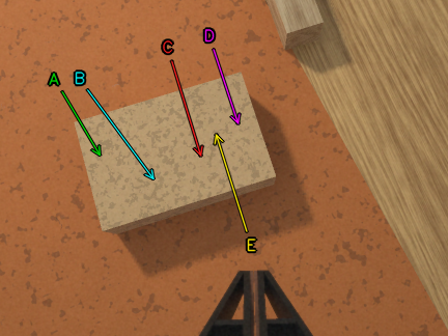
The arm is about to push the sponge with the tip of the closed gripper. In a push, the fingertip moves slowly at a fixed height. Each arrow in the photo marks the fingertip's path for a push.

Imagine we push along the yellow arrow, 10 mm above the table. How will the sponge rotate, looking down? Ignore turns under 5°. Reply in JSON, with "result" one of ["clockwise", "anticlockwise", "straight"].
{"result": "anticlockwise"}
